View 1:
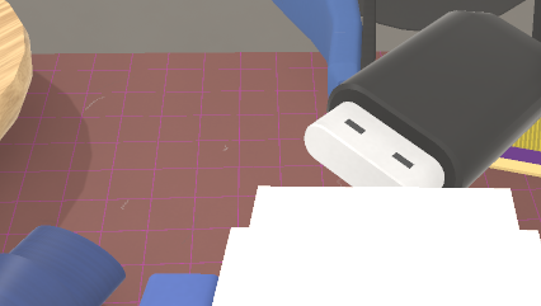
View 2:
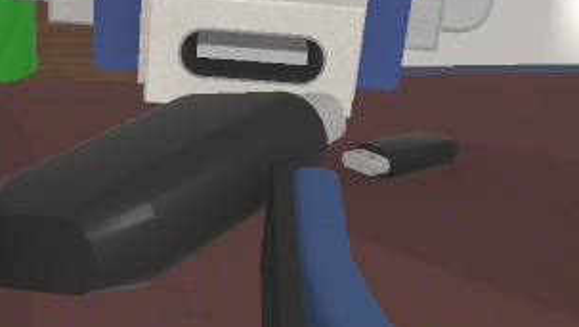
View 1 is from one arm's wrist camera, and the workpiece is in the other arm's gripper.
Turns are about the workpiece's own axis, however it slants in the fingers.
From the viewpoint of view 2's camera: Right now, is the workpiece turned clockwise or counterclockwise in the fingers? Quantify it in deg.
18° counterclockwise
